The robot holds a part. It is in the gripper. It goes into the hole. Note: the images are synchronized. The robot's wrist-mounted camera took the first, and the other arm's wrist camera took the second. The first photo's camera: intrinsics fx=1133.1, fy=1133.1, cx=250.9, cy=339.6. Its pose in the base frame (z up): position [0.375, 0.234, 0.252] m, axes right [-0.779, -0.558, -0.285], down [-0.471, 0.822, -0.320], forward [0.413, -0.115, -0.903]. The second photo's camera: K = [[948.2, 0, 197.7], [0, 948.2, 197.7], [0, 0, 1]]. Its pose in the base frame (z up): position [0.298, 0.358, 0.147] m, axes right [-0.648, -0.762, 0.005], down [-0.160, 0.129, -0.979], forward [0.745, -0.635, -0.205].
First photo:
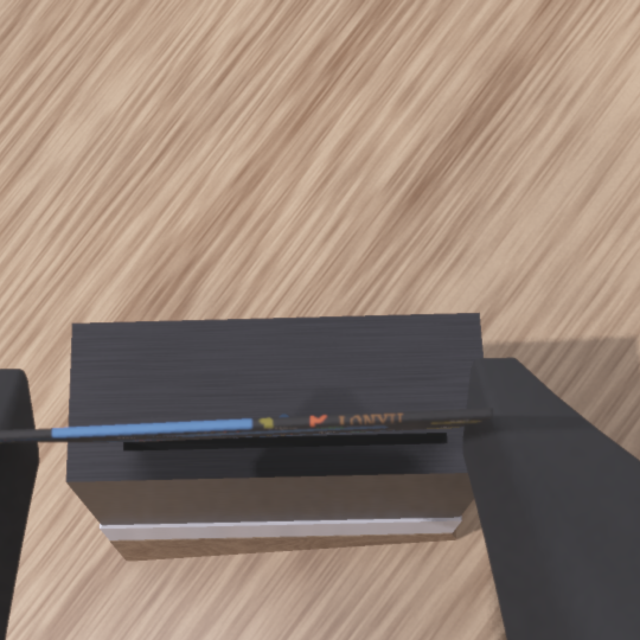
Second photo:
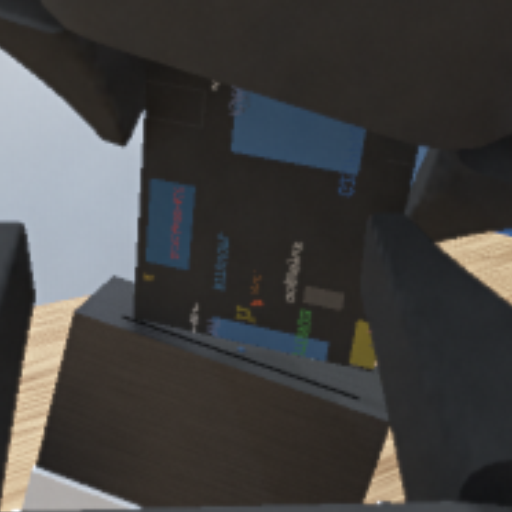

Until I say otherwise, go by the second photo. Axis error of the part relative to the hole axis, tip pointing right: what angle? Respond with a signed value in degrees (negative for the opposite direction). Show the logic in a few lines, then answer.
Tip at (250, 344)
50 mm back along its center line: (276, 135)
If it were straight, that would be at (316, 127)
The difference has a component of 34.5 px left
At about 5.01 px/mm, that's 34.5 / 5.01 = 6.9 mm
Its back end leans asin(6.9 / 50) = 8° that way, so its tip points right
So: 8
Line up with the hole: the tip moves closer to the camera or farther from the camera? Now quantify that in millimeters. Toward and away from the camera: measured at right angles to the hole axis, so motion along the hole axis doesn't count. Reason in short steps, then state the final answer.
The second photo: tip at (250, 344), hole at (238, 356)
The first photo: tip at (294, 432), hole at (284, 441)
Let g be the gap along the axis, d the offset away from the second photo's camera, and s the offset to the right in the second photo
s ≈ 1.6 mm
In the second photo it looks 3.4 mm out along the axis: 0.92 g + 0.39 d = 3.4
In the first photo it looks 1.6 mm out along the axis: 0.25 g + 0.96 d + 0.09 s = 1.6
Solving: g = 3.4 mm, d = 0.6 mm
So: 0.6 mm closer
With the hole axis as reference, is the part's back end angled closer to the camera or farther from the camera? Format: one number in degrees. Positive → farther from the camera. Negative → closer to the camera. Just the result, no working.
-14
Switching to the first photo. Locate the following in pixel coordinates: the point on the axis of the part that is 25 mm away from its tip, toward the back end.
(275, 431)
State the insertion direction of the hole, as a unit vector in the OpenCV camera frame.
[0.03, 0.34, 0.94]
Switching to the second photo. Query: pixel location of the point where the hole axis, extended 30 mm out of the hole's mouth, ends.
(276, 230)
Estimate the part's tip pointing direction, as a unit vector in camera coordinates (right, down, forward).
[-0.08, 0.88, 0.46]
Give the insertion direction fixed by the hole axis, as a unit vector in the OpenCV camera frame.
[-0.26, 0.93, 0.25]
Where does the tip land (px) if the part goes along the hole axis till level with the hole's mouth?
(245, 358)
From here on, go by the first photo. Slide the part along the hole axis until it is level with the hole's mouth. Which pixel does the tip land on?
(293, 437)
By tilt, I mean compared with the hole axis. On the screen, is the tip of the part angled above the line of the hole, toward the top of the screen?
Yes
